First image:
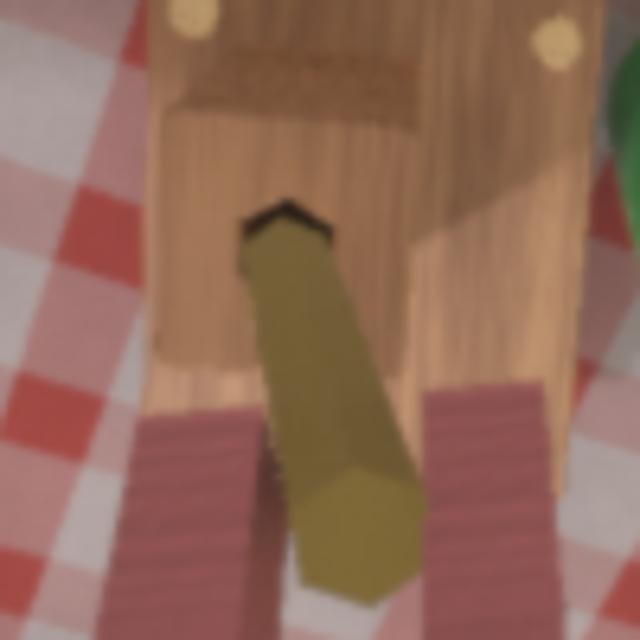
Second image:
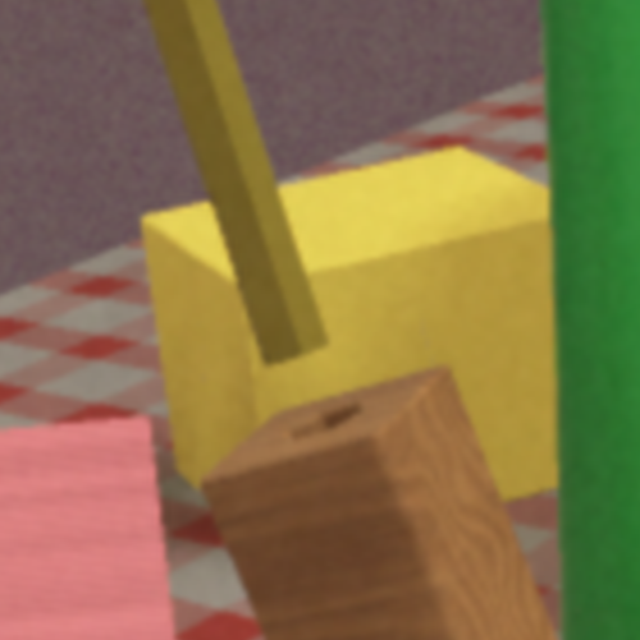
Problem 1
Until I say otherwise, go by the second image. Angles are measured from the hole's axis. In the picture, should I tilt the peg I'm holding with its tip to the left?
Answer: No

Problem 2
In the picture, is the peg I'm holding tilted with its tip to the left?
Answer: Yes

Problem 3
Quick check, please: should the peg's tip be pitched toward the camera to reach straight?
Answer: No

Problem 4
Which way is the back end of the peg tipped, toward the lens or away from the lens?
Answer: Away from the lens
